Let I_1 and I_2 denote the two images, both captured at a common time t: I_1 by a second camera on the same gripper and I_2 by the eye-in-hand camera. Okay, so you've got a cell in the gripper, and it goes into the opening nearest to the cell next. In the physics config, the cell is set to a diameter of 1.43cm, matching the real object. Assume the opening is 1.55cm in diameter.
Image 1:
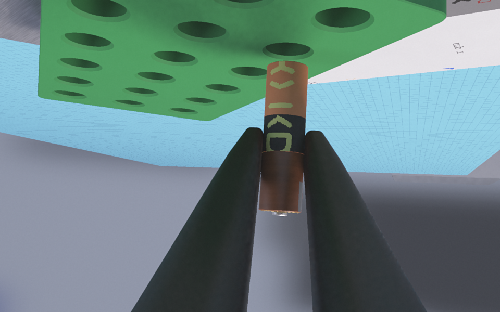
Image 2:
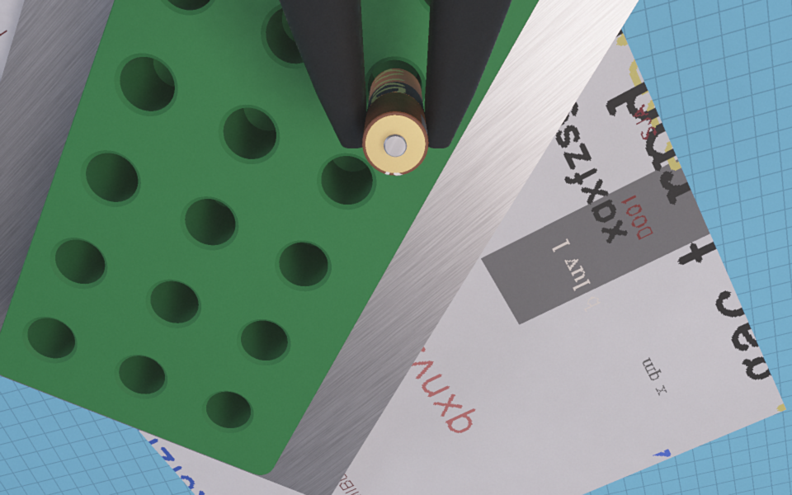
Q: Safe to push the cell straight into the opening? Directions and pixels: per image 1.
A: Yes. It's lined up and straight, so push it straight in.
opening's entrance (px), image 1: [287, 51]
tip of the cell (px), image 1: [287, 66]
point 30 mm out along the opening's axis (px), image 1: [283, 136]
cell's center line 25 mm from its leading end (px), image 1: [283, 137]
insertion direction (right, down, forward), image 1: [0.06, -0.99, 0.12]
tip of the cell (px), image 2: [395, 94]
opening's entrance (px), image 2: [394, 88]
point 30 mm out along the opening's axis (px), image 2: [394, 114]
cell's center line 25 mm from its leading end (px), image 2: [395, 116]
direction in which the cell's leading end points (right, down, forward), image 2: [0.00, -0.40, 0.92]
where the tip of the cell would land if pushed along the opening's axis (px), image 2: [395, 90]
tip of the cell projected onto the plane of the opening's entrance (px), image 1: [288, 52]
